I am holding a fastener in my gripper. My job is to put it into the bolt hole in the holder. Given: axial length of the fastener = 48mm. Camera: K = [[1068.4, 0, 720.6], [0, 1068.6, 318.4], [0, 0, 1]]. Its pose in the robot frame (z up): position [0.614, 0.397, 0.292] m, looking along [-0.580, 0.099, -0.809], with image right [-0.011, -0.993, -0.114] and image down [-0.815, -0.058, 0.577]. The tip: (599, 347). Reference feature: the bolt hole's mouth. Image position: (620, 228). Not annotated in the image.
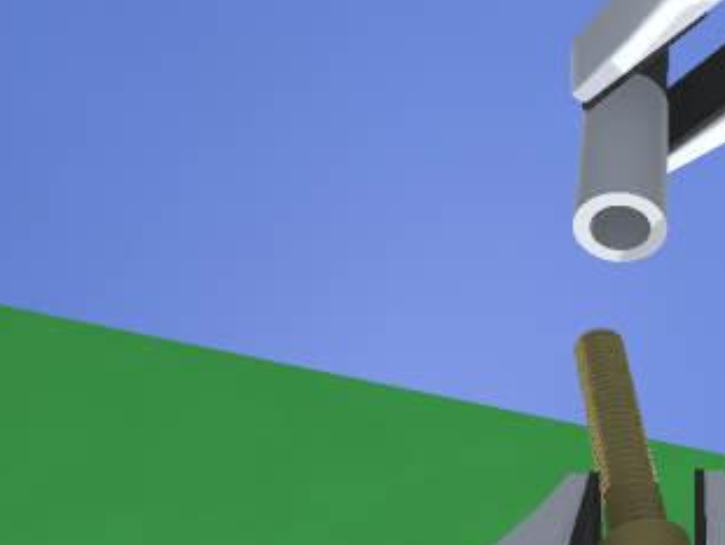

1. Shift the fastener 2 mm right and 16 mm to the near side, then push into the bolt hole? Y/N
No. Tilt the fastener's tail end 9.8 degrees left and 11.2 degrees to the far side, pivoting on its tip. Then make that move, and push it straight in.
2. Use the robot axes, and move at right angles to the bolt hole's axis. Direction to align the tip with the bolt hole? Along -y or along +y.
-y
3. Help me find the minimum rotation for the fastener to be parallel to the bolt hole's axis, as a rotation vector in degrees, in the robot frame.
[-11, -9, -4]
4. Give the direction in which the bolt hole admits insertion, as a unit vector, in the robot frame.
[0.21, 0.14, -0.97]
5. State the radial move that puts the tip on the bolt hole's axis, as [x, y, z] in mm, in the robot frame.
[15.0, -4.5, 2.7]
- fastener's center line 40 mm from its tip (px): (640, 542)
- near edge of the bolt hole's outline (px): (621, 205)
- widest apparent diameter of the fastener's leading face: 50 px
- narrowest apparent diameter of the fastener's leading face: 38 px
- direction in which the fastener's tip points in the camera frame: [-0.22, -0.60, 0.77]
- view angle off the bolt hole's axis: 43.0 degrees
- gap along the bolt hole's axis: 10 mm
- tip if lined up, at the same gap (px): (617, 277)
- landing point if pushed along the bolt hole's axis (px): (602, 298)
